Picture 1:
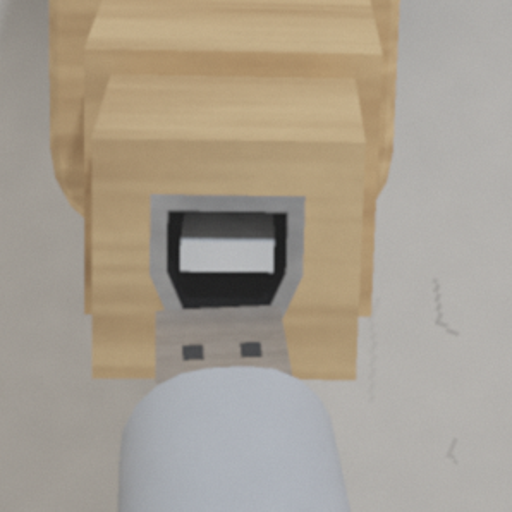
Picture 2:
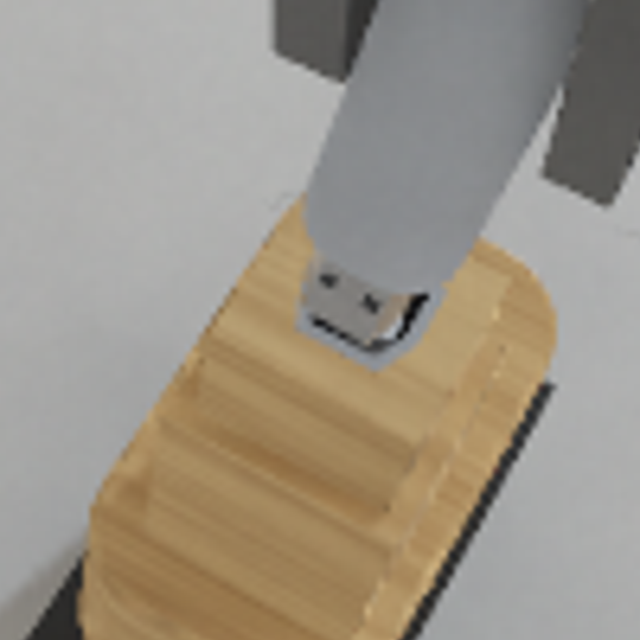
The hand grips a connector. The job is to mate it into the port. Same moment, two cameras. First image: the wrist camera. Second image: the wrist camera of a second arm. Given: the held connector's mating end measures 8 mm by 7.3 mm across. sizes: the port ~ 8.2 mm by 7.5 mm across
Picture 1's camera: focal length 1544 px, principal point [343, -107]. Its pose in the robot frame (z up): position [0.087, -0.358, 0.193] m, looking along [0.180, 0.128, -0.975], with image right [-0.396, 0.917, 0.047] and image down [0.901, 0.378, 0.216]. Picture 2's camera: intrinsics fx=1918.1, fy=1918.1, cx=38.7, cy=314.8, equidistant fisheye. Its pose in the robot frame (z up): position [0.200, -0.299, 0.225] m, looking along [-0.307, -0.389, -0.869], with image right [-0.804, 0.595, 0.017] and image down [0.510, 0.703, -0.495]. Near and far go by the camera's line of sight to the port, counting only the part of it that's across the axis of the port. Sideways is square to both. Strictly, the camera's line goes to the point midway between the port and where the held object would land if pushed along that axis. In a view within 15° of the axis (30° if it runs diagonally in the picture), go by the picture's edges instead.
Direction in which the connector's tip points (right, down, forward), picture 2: [-0.08, 0.45, 0.89]
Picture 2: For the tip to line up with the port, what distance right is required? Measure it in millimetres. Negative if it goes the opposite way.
1.1
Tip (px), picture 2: [354, 291]
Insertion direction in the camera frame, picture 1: [-0.05, -0.22, 0.98]
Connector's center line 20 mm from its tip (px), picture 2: [420, 152]
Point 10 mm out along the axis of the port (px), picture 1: [222, 333]
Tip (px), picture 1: [217, 357]
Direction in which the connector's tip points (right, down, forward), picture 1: [-0.13, -0.22, 0.97]
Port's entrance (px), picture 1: [226, 262]
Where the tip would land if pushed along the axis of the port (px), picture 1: [220, 307]
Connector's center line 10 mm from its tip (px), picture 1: [225, 445]
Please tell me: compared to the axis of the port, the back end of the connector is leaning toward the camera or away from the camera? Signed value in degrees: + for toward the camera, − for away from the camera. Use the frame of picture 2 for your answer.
1
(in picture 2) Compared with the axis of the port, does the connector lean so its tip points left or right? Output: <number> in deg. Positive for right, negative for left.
-4
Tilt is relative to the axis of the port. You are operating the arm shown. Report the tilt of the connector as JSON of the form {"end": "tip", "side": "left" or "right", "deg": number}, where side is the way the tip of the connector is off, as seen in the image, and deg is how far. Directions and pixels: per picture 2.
{"end": "tip", "side": "left", "deg": 4}
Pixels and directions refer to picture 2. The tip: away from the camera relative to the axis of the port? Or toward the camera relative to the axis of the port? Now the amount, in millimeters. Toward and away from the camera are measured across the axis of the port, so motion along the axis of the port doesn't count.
3.3 mm toward
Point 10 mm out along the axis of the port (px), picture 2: [385, 238]
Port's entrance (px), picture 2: [364, 305]
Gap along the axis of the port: 6.8 mm
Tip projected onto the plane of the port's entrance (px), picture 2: [340, 335]
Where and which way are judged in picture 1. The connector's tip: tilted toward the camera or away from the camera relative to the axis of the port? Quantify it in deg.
0°
